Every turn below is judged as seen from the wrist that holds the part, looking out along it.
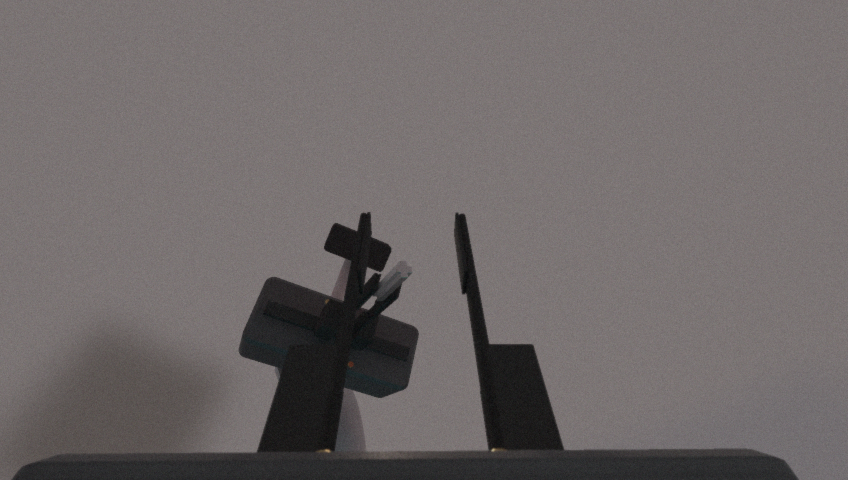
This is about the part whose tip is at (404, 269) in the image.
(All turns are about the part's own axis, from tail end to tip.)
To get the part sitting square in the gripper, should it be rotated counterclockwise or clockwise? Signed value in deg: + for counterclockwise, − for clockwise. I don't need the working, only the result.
19
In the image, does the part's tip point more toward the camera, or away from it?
Toward
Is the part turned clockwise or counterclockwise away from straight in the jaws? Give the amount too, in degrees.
Clockwise, 19°
